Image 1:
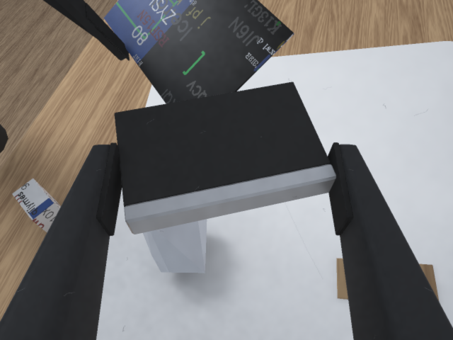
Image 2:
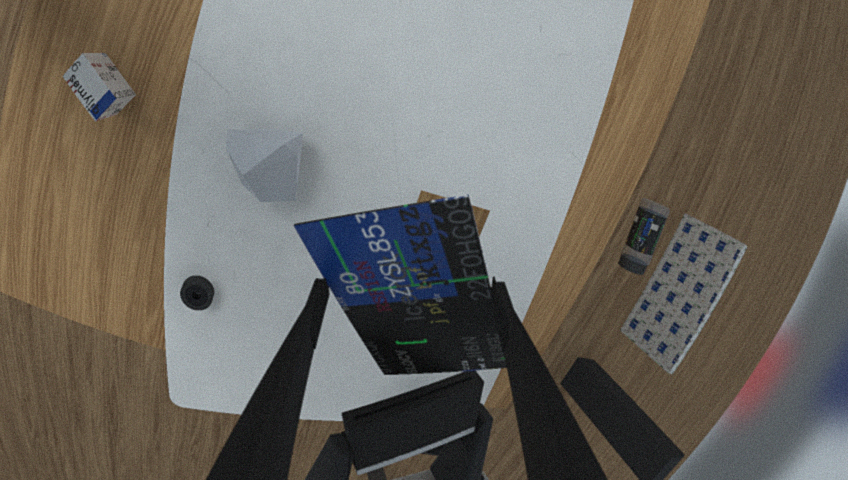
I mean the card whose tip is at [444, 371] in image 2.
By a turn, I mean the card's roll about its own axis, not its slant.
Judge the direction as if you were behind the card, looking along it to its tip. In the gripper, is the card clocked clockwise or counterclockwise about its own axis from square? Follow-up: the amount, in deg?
Clockwise, 7°
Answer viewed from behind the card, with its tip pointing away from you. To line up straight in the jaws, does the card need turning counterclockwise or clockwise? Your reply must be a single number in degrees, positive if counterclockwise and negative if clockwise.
7
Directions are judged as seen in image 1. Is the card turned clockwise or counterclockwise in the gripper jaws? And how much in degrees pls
Counterclockwise, 7°
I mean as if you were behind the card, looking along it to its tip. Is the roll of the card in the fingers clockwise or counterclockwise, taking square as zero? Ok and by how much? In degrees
Clockwise, 7°
